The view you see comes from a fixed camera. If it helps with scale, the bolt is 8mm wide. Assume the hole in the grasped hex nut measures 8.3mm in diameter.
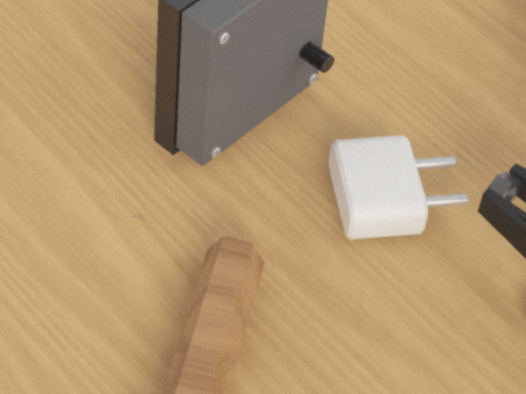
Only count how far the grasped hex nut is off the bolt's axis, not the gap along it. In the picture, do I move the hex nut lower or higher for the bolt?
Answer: Move it higher in the picture.
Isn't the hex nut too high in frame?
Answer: No
